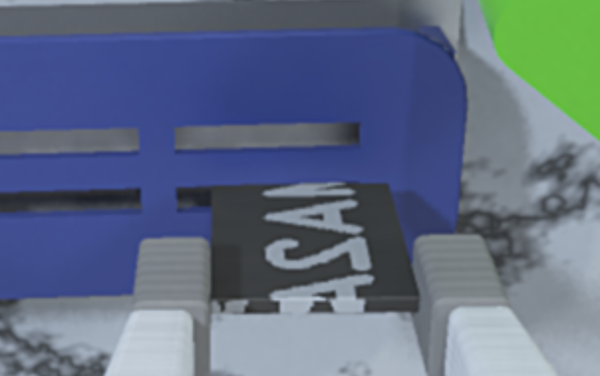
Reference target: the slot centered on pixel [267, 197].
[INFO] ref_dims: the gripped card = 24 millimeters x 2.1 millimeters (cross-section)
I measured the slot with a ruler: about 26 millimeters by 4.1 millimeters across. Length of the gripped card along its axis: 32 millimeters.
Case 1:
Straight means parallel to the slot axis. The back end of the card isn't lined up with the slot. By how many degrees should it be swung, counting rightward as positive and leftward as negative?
+3°
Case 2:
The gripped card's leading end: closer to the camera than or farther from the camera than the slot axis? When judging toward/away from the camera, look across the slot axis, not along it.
Closer
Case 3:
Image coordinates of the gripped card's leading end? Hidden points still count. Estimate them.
[299, 190]
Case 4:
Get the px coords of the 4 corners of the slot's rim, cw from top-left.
[175, 187], [359, 181], [358, 208], [176, 213]
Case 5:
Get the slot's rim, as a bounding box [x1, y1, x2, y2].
[175, 181, 359, 213]
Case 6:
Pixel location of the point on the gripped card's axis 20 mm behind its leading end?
[308, 257]
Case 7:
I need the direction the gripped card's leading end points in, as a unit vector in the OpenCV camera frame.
[0.00, -0.48, 0.88]
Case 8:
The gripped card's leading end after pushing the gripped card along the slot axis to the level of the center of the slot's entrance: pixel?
[295, 173]
